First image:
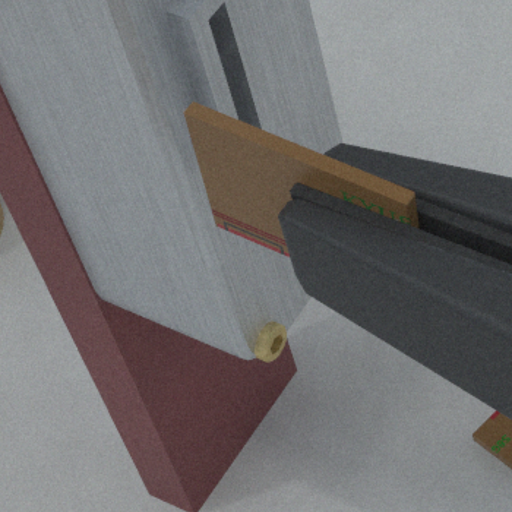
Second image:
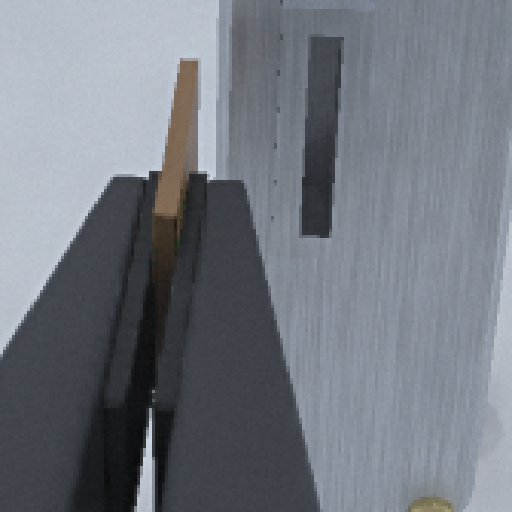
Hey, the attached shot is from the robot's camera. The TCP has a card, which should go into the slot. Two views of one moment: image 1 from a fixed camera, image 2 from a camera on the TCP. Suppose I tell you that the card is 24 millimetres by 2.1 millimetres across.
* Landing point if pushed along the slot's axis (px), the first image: (173, 153)
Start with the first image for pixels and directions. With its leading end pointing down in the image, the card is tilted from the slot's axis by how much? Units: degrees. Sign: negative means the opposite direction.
-1
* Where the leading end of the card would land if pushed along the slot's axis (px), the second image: (192, 135)
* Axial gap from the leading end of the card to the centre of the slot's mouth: 4.8 mm
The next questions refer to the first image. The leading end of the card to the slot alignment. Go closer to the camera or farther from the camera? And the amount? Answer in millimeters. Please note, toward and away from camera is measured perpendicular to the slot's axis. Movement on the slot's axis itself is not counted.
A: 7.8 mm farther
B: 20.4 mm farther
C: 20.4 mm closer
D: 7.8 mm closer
A
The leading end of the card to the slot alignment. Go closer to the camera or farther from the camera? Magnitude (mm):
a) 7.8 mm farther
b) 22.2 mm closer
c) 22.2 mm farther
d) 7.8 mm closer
a
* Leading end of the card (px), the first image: (203, 165)
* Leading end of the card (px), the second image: (189, 154)
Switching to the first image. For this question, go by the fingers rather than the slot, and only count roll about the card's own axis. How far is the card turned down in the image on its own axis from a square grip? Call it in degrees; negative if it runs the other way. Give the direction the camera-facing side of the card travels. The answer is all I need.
0
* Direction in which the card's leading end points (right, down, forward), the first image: [-0.90, -0.36, 0.24]
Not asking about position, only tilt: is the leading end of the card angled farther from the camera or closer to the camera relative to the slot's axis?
Closer
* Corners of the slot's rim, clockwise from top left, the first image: (224, 1), (261, 128), (247, 147), (208, 20)
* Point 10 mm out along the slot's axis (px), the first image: (299, 100)
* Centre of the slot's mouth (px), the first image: (236, 77)
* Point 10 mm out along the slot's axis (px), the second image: (320, 181)
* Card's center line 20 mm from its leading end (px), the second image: (175, 252)
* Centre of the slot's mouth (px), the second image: (320, 140)
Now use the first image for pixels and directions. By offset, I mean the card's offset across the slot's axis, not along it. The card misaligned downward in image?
Yes
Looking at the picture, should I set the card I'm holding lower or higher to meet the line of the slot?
higher
